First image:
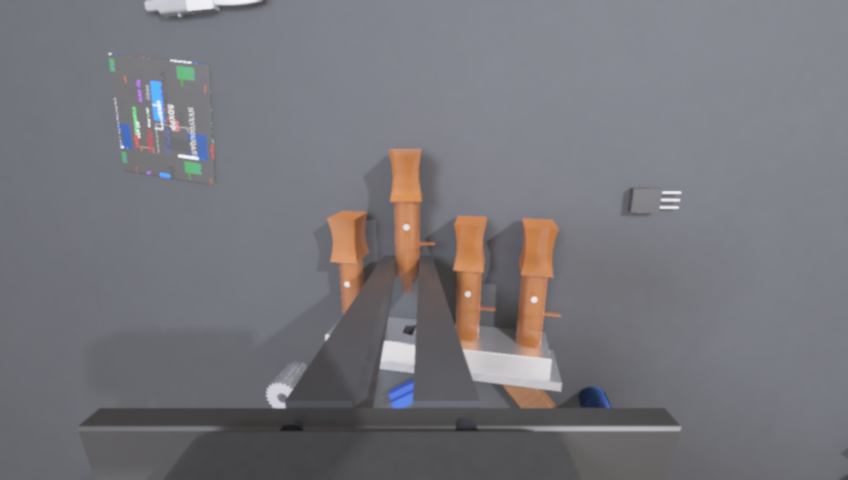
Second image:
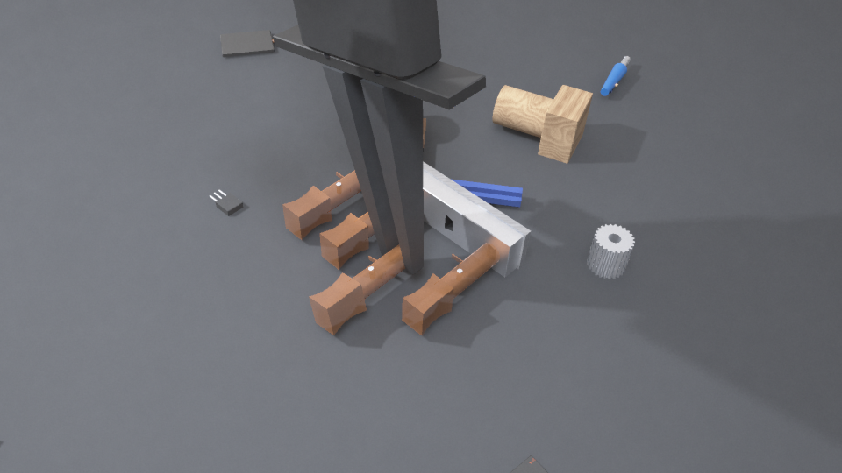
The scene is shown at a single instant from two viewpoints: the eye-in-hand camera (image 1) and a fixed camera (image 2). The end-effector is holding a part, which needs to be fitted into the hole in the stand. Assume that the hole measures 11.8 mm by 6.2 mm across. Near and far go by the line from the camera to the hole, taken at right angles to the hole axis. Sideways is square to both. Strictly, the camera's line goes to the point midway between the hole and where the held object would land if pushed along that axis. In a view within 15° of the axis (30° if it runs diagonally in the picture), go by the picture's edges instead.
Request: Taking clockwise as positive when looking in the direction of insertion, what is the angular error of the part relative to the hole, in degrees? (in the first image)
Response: -11.0°
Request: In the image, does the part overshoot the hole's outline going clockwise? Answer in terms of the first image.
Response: No.
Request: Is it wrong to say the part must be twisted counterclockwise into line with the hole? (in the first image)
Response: Yes
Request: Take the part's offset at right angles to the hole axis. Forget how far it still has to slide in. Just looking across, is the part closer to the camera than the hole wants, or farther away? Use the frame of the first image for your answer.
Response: closer
